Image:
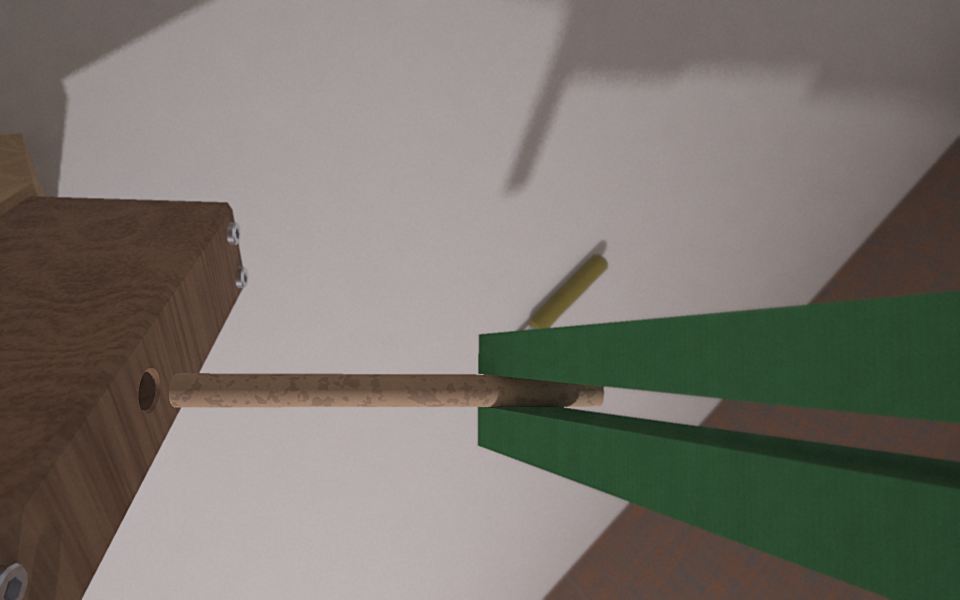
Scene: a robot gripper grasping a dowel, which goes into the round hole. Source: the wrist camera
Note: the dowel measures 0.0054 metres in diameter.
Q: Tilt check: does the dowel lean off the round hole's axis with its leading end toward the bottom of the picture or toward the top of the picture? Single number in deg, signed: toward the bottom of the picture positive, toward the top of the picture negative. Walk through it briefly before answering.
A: Leading end at [176, 390]
50 mm back along its center line: [486, 390]
If it were straight, that would be at [486, 390]
The difference has a component of 0.0 px toward the bottom of the picture
At about 6.0 px/mm, that's 0.0 / 6.0 = 0.0 mm
Its back end leans asin(0.0 / 50) = 0° that way
Answer: 0

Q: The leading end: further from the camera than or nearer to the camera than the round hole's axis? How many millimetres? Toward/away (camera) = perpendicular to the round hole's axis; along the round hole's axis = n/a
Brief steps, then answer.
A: Leading end at [176, 390], round hole at [149, 390]
Gap along the axis ≈ 6.7 mm
Pushed straight in, it lands at [132, 390]
Its miss has a component of 17.2 px nearer to the camera
Scale that way ≈ 2.93 px/mm
Offset = 17.2 / 2.93 = 5.9 mm
Answer: 5.9 mm nearer

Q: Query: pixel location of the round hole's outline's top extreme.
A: [151, 371]

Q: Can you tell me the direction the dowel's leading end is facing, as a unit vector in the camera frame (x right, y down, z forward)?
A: [-1.00, -0.02, -0.09]

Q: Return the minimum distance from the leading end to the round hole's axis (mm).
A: 5.9
